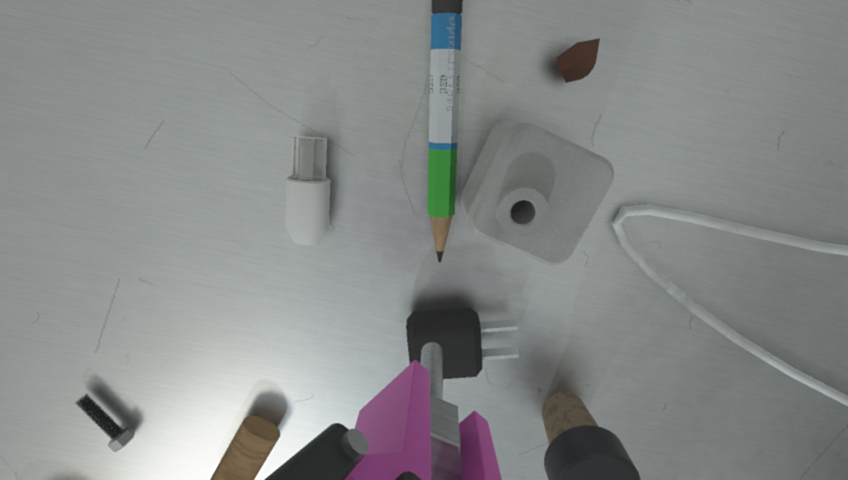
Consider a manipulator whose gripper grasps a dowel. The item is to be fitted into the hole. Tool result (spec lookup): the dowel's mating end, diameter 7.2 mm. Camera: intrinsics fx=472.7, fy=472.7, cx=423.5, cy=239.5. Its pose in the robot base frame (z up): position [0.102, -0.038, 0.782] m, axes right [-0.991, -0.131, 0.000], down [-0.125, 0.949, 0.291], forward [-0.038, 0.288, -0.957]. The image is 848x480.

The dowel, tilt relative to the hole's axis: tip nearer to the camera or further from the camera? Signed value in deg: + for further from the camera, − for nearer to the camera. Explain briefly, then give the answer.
If it were straight, the dowel would be seen about 30° from end-on
It's seen about 28° from end-on
Its tail end leans 30 - 28 = 2° nearer to the camera, so its tip points further from the camera
=> 2
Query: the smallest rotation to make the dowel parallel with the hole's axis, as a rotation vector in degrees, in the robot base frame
[-2, -2, 0]
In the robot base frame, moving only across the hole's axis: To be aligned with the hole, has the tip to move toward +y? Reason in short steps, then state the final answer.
Move to the right ≈ 40.7 mm, along [-0.92, -0.40, 0.00]
Move further from the camera ≈ -37.4 mm, along [-0.40, 0.92, 0.00]
y: 40.7 × -0.4 + -37.4 × 0.92 = -50.7 mm
=> no
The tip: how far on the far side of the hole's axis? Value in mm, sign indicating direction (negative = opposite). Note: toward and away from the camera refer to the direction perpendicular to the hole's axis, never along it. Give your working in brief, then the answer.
Tip at [432, 351], hole at [523, 212]
Gap along the axis ≈ 3.9 mm
Pushed straight in, it lands at [431, 346]
Its miss has a component of 104.8 px further from the camera
Scale that way ≈ 2.81 px/mm
Offset = 104.8 / 2.81 = 37.3 mm
=> 37.3
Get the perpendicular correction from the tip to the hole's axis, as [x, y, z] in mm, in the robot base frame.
[-22.3, -50.5, 0.0]
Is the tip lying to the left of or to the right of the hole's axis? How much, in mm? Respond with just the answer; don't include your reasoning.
40.7 mm left
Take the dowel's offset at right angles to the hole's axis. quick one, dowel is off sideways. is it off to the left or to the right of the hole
to the left
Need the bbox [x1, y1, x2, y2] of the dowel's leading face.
[421, 342, 442, 361]
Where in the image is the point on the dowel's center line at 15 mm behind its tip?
[431, 375]
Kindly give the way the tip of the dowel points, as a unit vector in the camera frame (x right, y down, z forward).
[0.04, -0.25, 0.97]
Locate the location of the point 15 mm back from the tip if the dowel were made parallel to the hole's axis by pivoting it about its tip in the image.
[432, 377]
